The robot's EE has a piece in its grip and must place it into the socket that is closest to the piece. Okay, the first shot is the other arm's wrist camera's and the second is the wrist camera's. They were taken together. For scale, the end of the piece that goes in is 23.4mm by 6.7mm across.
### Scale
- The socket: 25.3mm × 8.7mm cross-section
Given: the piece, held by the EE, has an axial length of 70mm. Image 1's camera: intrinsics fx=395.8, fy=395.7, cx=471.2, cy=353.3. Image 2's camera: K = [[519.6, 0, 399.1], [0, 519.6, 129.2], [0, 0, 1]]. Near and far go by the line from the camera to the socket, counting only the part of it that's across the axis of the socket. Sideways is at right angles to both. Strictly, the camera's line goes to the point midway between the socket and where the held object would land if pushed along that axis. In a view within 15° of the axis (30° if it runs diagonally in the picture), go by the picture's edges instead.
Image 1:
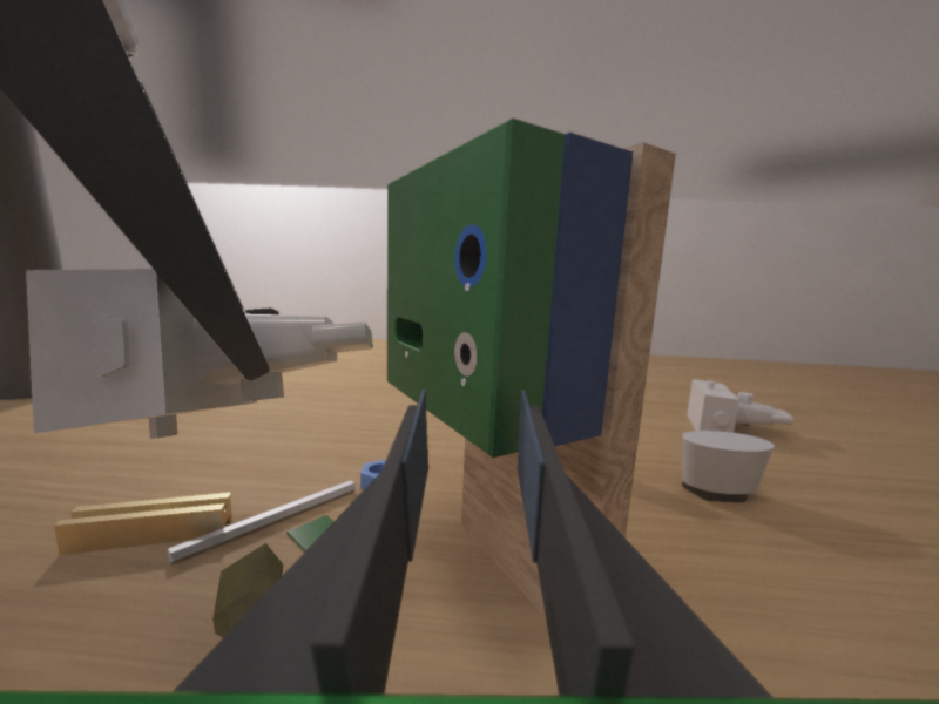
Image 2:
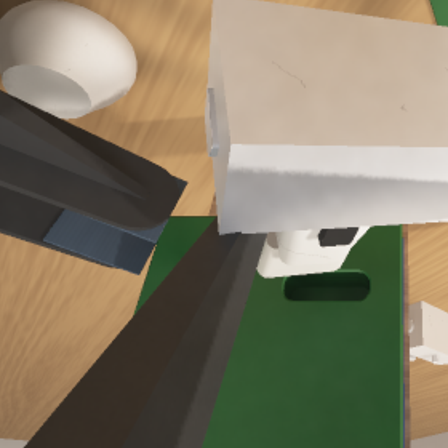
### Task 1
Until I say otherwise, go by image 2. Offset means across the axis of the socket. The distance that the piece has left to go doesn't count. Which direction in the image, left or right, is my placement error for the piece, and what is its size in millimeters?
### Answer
Left, 5.4 mm
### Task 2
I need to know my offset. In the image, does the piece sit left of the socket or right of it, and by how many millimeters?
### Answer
Left of it, 5.4 mm
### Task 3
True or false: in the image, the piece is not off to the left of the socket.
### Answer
False
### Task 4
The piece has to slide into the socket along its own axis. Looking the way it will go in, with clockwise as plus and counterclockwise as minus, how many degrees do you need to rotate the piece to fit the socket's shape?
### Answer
+17°
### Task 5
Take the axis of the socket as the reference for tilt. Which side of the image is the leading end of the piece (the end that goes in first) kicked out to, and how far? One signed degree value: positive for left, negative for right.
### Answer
22°
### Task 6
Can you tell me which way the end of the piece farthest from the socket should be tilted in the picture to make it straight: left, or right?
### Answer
Left
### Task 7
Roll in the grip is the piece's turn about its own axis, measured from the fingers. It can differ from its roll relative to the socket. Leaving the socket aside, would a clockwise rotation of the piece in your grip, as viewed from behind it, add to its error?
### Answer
No
